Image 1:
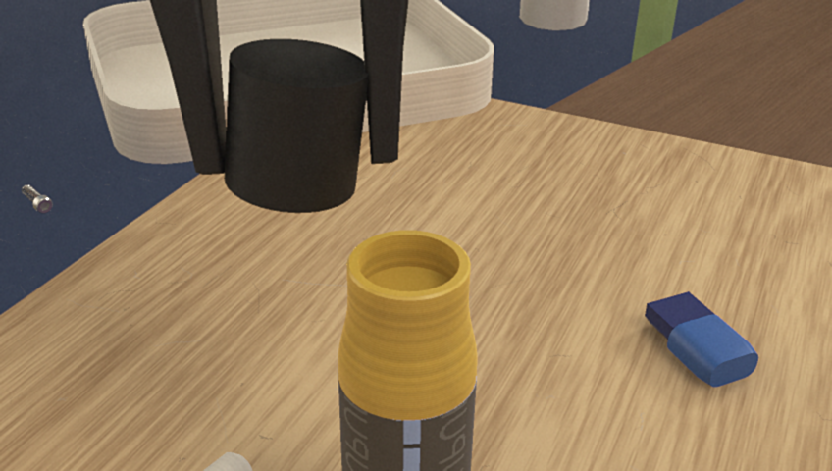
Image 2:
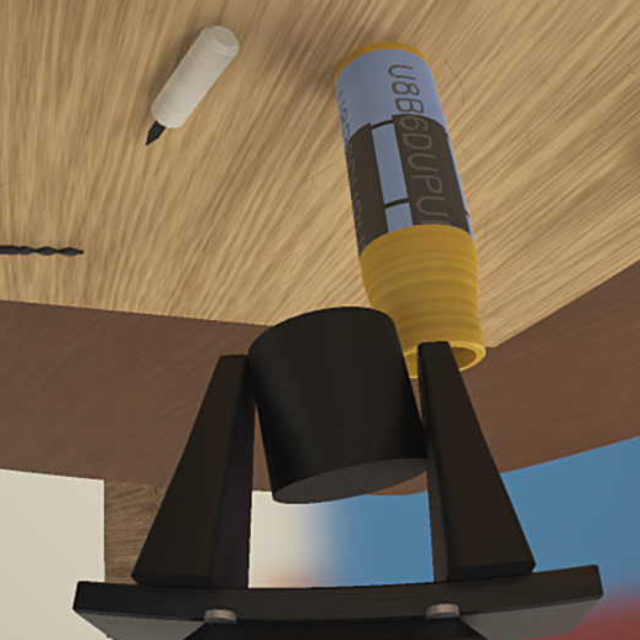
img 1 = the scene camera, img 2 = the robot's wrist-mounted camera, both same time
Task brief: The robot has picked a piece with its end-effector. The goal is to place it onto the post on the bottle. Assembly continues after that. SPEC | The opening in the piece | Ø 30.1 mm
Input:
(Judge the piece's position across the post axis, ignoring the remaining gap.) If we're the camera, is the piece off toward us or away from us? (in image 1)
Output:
away from us
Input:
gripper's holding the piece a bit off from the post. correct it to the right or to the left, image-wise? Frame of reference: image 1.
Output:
to the right
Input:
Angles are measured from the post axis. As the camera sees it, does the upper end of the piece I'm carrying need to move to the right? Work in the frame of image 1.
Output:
No
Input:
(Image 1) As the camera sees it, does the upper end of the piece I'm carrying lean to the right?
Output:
Yes
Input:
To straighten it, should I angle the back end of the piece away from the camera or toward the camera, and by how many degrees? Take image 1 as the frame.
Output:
Toward the camera, 3 degrees
